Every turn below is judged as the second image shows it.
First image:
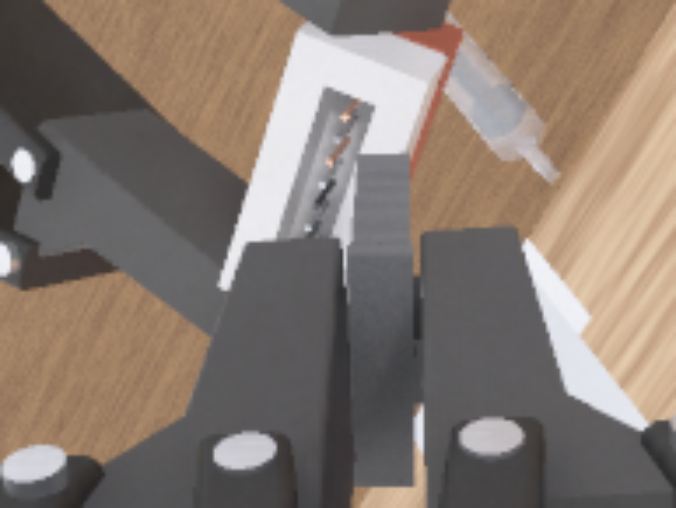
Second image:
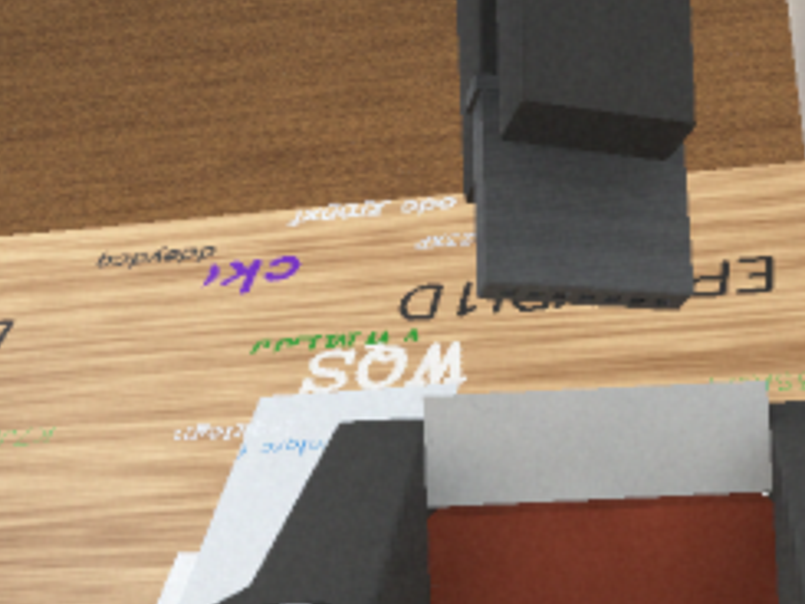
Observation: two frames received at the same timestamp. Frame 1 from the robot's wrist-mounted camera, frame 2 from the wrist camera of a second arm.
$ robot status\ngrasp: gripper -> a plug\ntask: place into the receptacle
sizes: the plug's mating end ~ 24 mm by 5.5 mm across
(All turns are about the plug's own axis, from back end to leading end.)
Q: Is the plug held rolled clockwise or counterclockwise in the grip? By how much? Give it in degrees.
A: 3 degrees counterclockwise
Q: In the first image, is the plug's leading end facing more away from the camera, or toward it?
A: Away
